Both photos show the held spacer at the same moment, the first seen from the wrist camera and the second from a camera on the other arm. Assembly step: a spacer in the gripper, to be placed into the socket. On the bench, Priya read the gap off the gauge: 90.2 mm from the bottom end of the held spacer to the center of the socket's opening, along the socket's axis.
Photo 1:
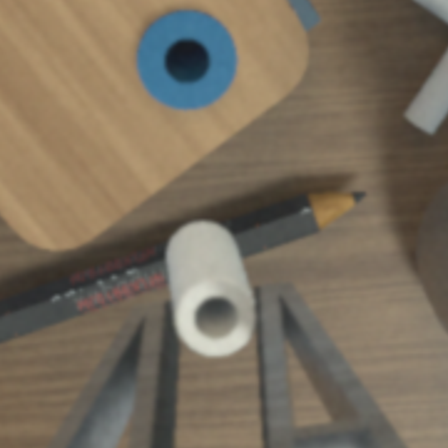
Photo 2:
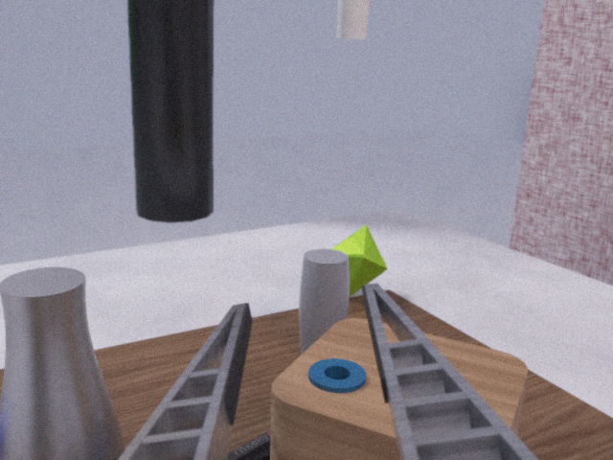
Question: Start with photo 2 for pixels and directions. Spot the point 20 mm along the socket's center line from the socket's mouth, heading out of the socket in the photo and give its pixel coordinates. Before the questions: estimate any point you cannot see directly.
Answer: [341, 307]
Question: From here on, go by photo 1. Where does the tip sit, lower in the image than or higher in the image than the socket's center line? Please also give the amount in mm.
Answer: 2 mm lower
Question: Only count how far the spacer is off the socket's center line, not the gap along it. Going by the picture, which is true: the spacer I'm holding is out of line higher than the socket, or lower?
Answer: lower
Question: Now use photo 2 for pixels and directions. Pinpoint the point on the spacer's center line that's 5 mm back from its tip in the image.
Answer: [352, 15]
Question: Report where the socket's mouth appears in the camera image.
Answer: [337, 372]
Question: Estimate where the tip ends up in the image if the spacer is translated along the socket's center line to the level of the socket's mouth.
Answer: [333, 369]
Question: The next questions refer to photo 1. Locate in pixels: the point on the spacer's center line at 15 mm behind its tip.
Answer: [212, 299]
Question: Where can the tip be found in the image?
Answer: [202, 256]
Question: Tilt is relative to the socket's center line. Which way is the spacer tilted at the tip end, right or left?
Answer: Left
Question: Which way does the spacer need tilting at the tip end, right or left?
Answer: Right
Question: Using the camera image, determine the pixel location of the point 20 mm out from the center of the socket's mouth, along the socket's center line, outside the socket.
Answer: [189, 87]
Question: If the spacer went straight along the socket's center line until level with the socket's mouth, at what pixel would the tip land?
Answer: [188, 73]
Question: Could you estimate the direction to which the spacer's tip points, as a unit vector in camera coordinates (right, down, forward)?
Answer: [-0.07, -0.18, 0.98]
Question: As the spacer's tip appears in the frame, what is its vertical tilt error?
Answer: Tip tilted down
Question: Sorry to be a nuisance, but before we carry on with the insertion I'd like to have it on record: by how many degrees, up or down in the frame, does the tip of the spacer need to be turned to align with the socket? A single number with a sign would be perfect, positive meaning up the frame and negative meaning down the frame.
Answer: +3.9°
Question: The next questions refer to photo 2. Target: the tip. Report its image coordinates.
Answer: [351, 37]
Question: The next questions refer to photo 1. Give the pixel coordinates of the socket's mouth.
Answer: [187, 61]
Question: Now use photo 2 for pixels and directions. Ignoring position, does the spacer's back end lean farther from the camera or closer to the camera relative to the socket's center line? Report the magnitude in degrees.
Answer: 4.4° closer
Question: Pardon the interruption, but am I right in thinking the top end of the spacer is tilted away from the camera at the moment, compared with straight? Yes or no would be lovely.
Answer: No
